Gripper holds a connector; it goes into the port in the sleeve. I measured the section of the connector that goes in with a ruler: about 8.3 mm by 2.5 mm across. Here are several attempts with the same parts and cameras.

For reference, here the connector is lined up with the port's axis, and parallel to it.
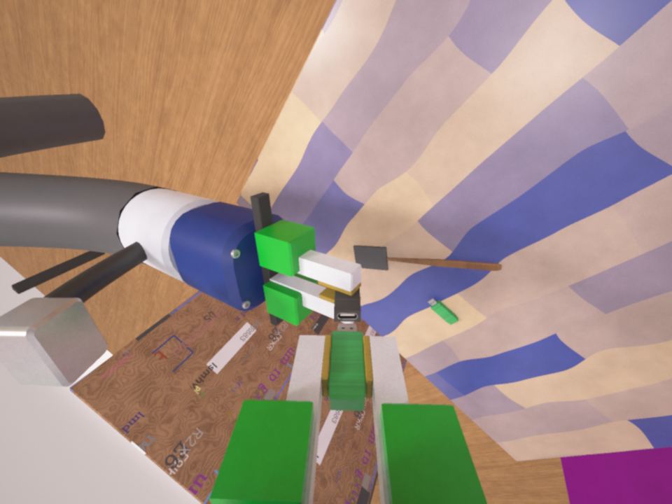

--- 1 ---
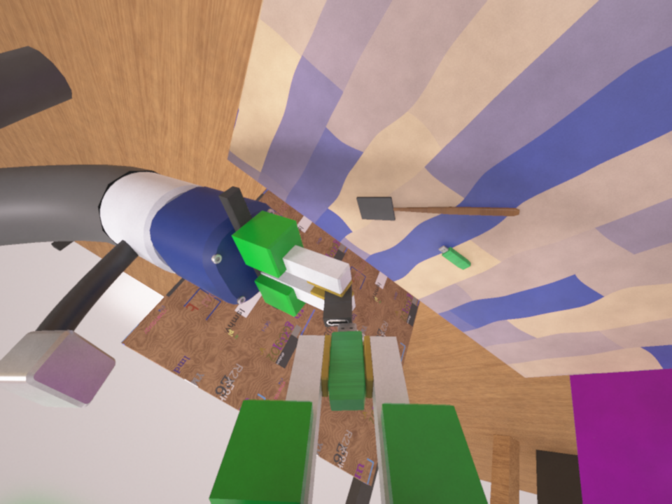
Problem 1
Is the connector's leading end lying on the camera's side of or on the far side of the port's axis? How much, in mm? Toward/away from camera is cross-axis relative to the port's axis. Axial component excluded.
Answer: far side, 1.3 mm
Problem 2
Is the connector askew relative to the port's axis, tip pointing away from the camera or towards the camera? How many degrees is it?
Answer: away, 16 deg
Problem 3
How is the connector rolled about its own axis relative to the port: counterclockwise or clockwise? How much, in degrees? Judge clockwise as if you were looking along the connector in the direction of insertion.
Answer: clockwise, 2 deg
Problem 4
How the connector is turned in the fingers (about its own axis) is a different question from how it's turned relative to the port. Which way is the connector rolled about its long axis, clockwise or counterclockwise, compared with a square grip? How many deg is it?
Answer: counterclockwise, 5 deg
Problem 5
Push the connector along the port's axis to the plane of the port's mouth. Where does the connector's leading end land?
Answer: (347, 324)
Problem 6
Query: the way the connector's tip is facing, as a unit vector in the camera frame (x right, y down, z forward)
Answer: [0.04, -0.47, 0.88]

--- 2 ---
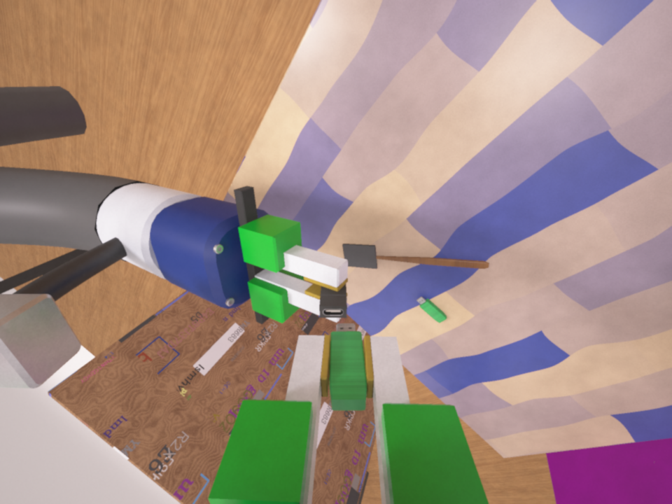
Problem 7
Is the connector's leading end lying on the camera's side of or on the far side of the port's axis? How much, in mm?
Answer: far side, 3.7 mm
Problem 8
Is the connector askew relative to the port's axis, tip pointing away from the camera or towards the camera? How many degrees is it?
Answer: 0 deg
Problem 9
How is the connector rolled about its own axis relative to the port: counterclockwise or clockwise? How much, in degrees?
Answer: counterclockwise, 1 deg
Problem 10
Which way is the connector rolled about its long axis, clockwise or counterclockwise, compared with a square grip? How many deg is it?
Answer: 0 deg
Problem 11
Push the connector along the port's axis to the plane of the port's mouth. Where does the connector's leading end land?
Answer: (345, 318)
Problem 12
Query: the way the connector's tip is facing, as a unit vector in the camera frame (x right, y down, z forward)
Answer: [0.00, -0.47, 0.88]

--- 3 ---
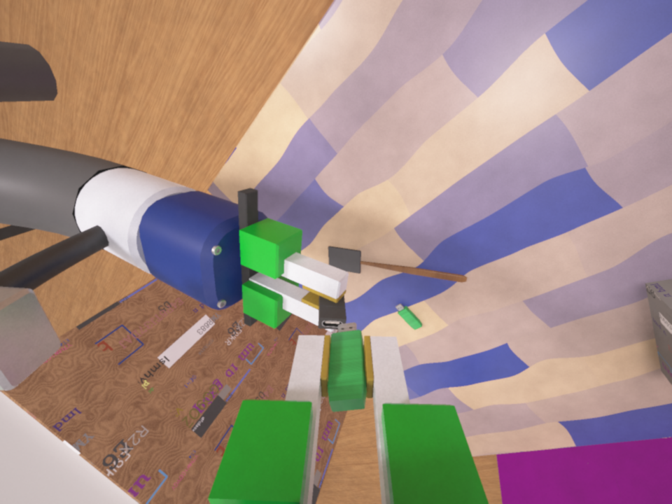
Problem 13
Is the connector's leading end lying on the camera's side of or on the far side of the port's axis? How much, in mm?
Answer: camera's side, 2.2 mm
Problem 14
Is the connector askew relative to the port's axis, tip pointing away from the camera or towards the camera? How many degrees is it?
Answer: away, 1 deg
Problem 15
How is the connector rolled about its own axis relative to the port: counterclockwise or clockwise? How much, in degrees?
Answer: counterclockwise, 19 deg
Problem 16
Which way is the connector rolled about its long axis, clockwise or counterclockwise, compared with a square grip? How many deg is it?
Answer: counterclockwise, 11 deg
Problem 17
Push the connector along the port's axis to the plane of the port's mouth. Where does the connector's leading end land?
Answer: (346, 319)
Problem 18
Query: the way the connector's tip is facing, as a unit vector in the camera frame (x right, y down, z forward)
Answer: [0.04, -0.47, 0.88]

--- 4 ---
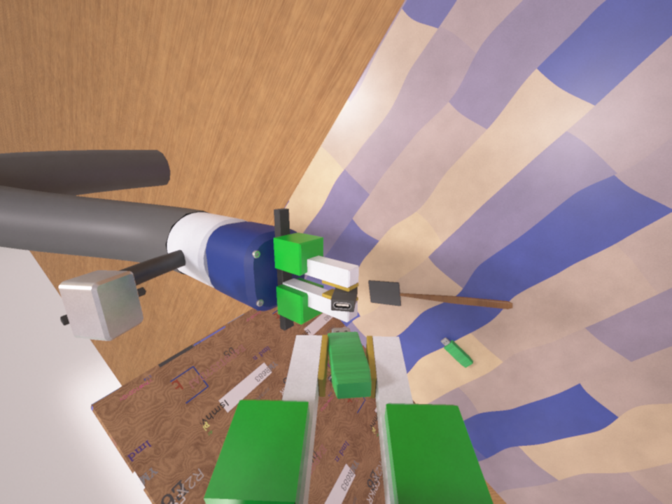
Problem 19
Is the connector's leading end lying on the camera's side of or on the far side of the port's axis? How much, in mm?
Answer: camera's side, 0.6 mm
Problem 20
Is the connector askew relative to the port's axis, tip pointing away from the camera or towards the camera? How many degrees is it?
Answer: away, 5 deg
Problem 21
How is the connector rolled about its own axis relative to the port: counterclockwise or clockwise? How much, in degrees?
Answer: 0 deg
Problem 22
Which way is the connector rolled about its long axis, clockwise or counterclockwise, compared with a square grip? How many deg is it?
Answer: clockwise, 1 deg
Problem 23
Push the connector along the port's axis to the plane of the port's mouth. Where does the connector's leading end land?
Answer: (347, 306)
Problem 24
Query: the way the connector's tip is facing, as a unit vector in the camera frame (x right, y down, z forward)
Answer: [-0.10, -0.25, 0.96]

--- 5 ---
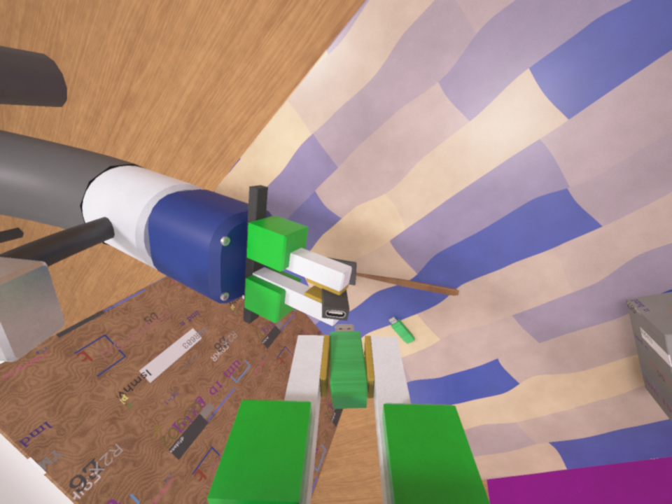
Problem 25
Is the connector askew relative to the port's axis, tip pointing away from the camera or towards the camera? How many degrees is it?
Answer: towards, 1 deg
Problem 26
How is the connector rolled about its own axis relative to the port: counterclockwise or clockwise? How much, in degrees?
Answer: counterclockwise, 11 deg
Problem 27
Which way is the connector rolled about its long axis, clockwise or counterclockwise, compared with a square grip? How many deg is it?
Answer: 0 deg
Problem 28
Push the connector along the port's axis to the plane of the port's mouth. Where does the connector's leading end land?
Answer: (342, 313)
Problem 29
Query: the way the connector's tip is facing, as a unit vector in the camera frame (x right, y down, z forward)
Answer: [-0.02, -0.43, 0.90]

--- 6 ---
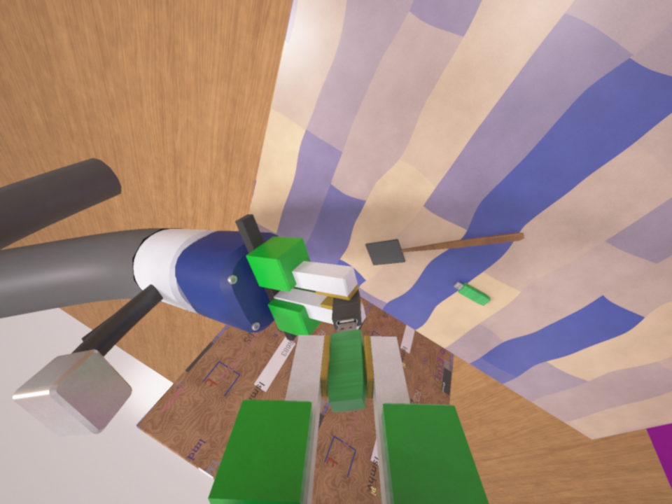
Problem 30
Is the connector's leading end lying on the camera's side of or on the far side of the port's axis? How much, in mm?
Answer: far side, 0.2 mm
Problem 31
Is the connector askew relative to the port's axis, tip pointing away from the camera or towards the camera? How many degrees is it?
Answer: 0 deg
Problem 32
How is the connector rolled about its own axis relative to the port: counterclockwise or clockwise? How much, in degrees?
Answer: 0 deg
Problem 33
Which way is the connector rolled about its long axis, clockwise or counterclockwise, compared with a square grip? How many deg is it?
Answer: counterclockwise, 13 deg
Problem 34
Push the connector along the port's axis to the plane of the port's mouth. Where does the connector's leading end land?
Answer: (347, 322)
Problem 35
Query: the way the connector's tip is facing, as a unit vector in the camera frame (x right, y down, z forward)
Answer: [0.04, -0.48, 0.88]

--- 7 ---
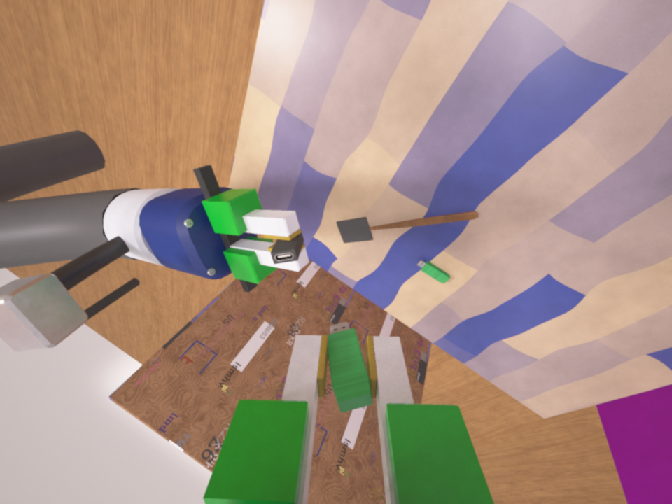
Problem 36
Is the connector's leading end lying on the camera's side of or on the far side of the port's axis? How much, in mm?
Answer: far side, 13.2 mm
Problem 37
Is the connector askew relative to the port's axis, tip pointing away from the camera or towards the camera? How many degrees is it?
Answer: away, 3 deg
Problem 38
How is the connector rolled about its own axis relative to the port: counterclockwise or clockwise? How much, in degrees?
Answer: counterclockwise, 1 deg
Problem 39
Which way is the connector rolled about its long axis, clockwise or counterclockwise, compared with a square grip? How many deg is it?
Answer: counterclockwise, 11 deg
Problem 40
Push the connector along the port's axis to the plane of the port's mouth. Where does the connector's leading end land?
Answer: (340, 290)
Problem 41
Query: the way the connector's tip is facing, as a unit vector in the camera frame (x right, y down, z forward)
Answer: [-0.13, -0.45, 0.88]
